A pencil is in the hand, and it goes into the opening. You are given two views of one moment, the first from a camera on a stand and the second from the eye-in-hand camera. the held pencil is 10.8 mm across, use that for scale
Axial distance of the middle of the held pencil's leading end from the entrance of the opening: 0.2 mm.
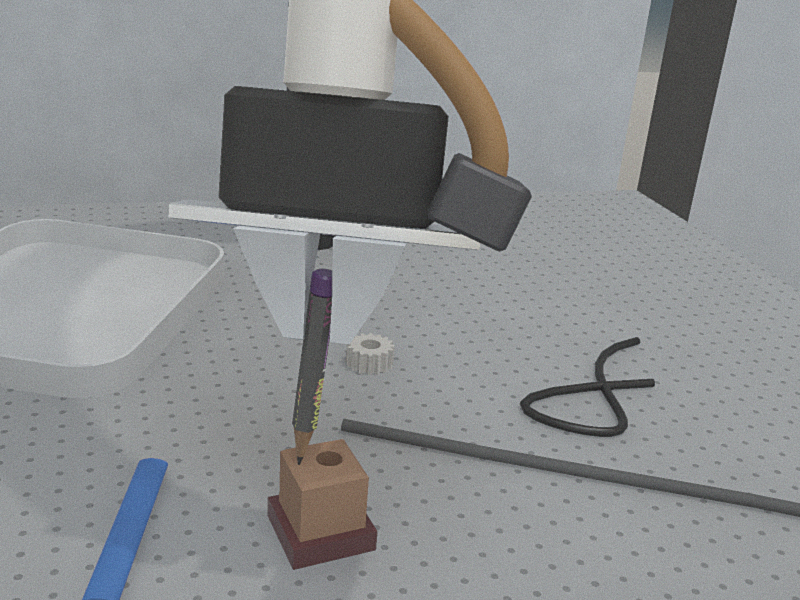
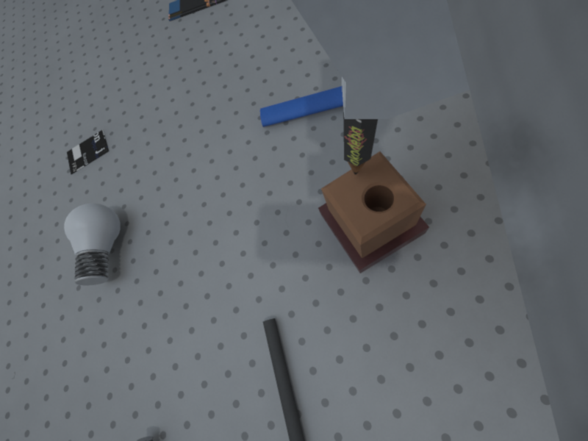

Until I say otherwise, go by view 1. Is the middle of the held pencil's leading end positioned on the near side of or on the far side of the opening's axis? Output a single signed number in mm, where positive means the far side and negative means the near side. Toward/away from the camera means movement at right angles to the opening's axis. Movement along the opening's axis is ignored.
-6.5
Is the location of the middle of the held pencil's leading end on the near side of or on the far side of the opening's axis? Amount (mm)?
near side, 6.5 mm
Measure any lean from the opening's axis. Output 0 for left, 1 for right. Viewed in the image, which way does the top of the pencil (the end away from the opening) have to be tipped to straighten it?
0
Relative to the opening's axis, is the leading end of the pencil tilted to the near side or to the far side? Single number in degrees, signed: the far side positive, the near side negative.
-3
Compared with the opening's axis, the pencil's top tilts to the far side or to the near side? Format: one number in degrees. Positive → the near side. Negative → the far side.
-3
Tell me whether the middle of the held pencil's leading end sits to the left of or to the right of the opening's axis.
left
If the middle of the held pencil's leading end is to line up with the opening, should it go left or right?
right
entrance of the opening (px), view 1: (329, 456)
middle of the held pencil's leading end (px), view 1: (299, 464)
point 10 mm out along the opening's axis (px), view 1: (330, 437)
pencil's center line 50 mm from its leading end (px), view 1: (313, 361)
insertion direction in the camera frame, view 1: [-0.08, 0.90, 0.42]
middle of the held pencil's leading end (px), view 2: (355, 173)
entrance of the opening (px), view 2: (379, 197)
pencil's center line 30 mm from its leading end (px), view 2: (358, 137)
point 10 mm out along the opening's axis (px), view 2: (379, 187)
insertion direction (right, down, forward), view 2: [0.24, 0.32, 0.92]
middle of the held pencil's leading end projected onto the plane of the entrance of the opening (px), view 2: (355, 173)
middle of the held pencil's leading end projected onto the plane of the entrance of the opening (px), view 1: (299, 464)
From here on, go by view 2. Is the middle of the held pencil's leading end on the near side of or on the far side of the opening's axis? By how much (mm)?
far side, 11.2 mm
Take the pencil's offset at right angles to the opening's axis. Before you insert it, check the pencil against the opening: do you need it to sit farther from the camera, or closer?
Closer
